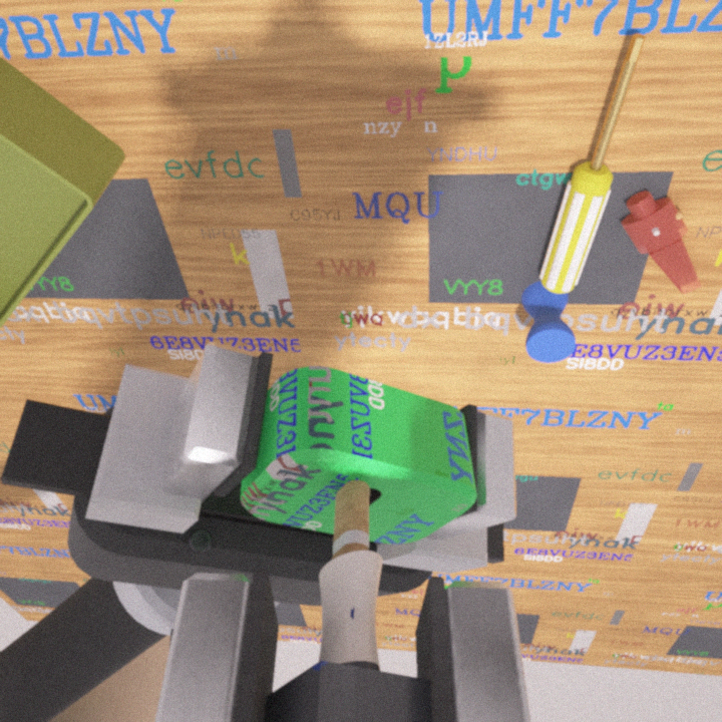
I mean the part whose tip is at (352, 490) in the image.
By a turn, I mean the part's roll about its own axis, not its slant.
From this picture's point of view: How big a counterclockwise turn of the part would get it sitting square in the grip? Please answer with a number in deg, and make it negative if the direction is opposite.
26
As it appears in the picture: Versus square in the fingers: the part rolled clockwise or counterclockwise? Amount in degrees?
26° clockwise
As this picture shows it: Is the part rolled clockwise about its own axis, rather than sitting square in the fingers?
yes
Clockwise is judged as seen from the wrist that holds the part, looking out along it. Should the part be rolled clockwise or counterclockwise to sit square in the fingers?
counterclockwise
